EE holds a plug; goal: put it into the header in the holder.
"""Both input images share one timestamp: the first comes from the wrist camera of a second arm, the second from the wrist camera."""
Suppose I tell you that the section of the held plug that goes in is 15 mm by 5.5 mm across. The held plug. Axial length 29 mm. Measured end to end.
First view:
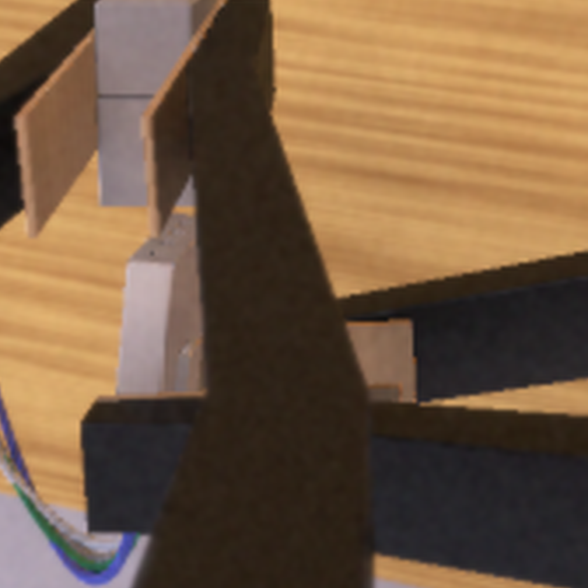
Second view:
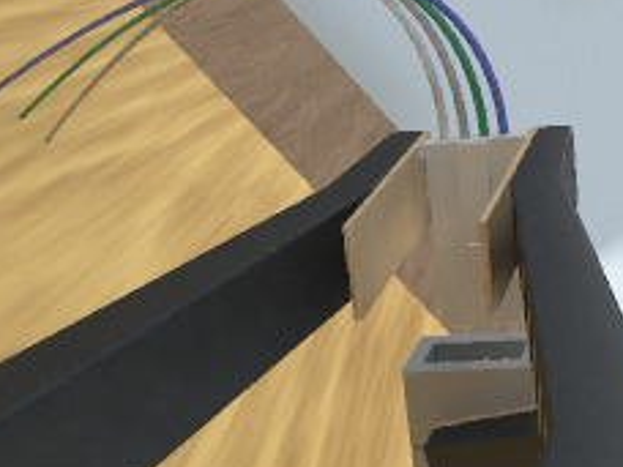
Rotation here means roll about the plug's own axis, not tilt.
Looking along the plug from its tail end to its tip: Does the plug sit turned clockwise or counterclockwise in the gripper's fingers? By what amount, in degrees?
Counterclockwise, 5°
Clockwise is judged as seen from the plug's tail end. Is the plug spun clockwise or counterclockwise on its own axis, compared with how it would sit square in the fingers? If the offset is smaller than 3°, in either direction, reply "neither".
Counterclockwise
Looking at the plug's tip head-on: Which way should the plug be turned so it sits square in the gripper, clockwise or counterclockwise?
Counterclockwise
